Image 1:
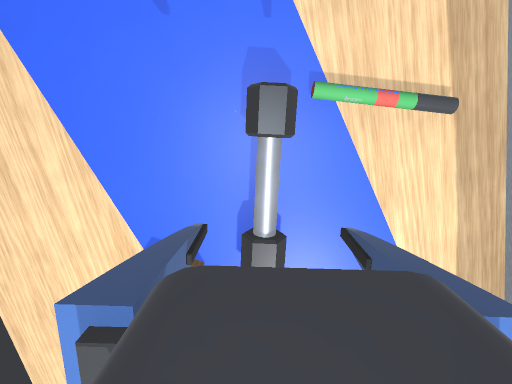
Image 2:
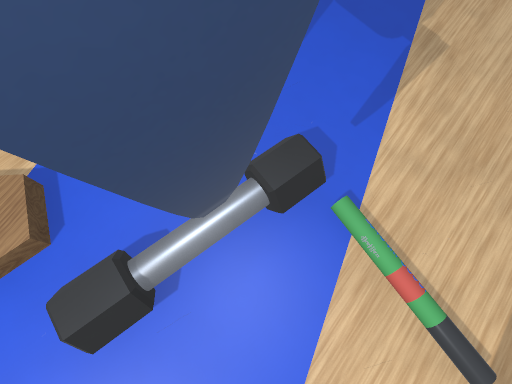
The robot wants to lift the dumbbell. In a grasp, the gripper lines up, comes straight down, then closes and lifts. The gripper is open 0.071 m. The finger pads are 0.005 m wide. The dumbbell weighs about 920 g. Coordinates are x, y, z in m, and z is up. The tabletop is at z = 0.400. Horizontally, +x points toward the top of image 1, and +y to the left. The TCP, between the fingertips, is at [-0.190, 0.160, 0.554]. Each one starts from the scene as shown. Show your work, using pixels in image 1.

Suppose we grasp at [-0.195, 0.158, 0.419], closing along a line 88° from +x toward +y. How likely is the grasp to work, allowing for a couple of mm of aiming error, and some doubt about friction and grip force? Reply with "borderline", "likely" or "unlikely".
Open fingertips: [233, 184] and [302, 187]
Their height above the table: 0.019 m
Way in: clear.
The fingers overlap it by 0.014 m from their tips.
Width at the pads: 0.023 m
Once gripped, the pads press on it head-on.
Weight: about 920 g
Center of mass: [267, 186], 0.001 m horizontally from the middle of where it's gripped
The pads can hold that.
Answer: likely

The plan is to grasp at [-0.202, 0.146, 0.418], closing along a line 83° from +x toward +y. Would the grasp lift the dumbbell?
Open fingertips: [245, 187] and [313, 195]
Their height above the table: 0.018 m
Way in: clear.
The fingers overlap it by 0.015 m from their tips.
Width at the pads: 0.024 m
Once gripped, the pads press on it about 5° from head-on.
Weight: about 920 g
Center of mass: [267, 186], 0.004 m horizontally from the middle of where it's gripped
The pads can hold that.
Answer: Yes

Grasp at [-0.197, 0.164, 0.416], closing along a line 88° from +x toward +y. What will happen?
Open fingertips: [227, 185] and [296, 188]
Their height above the table: 0.016 m
Way in: clear.
The fingers overlap it by 0.016 m from their tips.
Width at the pads: 0.023 m
Once gripped, the pads press on it head-on.
Weight: about 920 g
Center of mass: [267, 186], 0.002 m horizontally from the middle of where it's gripped
The pads can hold that.
Answer: It's held firmly, and lifts cleanly.

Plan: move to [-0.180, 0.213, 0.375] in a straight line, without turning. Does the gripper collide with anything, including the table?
Path of the gripper's tip: [273, 229] to [219, 164]
Height above the table: 0.154 m to -0.025 m
After 0.127 m, a finger hits the dumbbell at [267, 179].
Answer: Yes
